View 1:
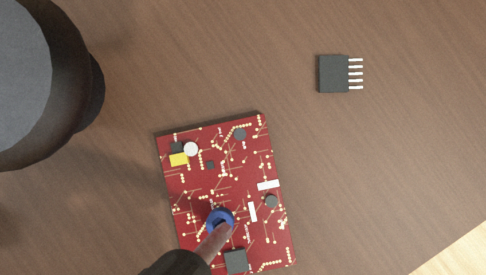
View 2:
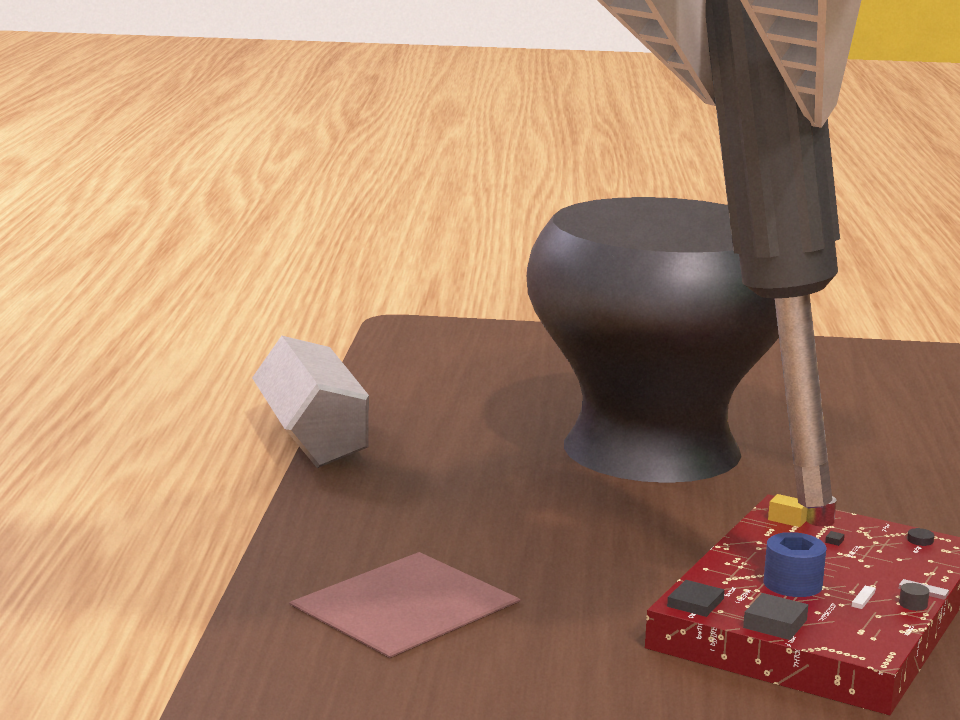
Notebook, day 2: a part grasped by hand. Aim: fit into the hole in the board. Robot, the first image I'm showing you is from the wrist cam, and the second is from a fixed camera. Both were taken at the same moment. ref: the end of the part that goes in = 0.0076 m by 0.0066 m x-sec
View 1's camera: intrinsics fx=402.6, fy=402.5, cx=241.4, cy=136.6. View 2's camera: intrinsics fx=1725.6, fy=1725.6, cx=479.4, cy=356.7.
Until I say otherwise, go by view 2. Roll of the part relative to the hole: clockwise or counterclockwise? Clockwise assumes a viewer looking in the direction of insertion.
clockwise

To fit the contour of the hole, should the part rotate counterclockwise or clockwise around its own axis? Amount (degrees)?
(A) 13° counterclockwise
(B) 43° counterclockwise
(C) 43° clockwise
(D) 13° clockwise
A

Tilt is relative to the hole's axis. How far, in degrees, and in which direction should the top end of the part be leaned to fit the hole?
11° to the right

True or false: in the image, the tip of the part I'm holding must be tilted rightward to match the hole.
False

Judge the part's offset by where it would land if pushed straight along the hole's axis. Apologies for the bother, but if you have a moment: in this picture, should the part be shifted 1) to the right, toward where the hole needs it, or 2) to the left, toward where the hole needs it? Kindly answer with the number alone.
2

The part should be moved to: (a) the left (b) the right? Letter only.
a

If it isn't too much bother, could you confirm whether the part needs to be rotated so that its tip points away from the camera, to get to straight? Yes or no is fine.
Yes

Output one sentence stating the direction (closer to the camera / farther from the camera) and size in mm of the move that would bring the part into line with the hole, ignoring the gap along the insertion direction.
Move it 1 mm farther from the camera.

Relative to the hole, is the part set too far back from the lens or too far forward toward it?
Too far forward toward the lens, 1 mm.
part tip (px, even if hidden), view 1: [224, 229]
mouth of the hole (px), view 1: [219, 224]
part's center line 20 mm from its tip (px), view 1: [212, 245]
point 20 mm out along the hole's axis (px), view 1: [215, 236]
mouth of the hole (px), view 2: [796, 543]
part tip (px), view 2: [815, 503]
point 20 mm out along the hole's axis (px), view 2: [804, 462]
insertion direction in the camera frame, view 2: [-0.03, 0.95, 0.32]
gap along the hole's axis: 11 mm
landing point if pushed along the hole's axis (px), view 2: [811, 547]
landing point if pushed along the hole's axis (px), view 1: [226, 223]

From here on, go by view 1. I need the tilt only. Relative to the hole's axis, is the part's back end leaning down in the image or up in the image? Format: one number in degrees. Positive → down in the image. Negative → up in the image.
3
